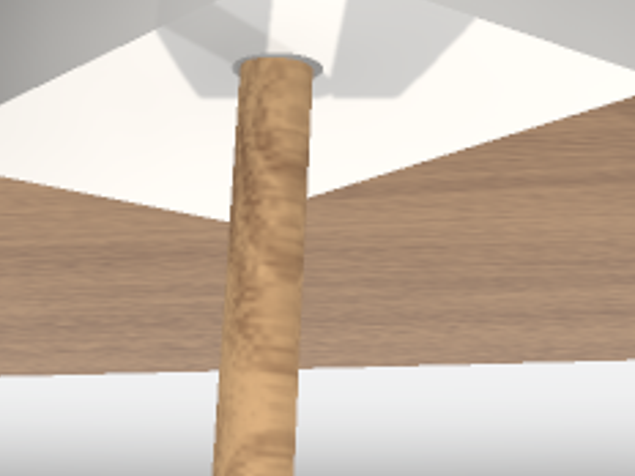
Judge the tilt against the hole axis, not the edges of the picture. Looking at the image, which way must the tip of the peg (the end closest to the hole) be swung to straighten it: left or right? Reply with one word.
left
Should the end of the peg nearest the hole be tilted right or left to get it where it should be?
left
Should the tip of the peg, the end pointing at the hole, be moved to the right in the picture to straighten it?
No
